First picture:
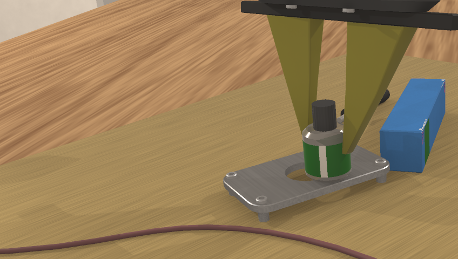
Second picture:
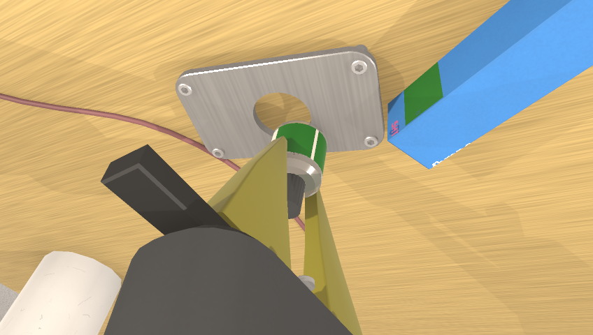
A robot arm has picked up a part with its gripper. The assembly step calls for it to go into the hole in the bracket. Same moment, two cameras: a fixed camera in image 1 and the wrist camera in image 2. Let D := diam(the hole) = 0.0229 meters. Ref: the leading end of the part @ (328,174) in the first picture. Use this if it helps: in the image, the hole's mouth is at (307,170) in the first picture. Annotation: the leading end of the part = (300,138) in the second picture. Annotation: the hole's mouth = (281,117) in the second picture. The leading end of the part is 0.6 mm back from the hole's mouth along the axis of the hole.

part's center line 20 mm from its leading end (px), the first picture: (325,136)
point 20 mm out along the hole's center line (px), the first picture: (304,133)
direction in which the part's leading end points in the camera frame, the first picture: [0.12, 0.93, 0.34]
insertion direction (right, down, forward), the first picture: [0.12, 0.93, 0.34]
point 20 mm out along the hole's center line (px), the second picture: (271,152)
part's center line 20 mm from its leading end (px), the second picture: (292,174)
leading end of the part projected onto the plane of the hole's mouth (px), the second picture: (300,137)
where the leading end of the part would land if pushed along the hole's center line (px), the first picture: (328,175)
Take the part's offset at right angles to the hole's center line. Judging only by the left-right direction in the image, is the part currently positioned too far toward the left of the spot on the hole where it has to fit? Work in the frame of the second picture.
No
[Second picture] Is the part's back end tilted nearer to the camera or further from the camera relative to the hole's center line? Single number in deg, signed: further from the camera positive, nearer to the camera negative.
0
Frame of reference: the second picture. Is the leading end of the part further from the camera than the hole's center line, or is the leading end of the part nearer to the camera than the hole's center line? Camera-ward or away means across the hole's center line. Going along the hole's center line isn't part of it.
further
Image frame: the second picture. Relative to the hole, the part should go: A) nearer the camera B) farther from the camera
A
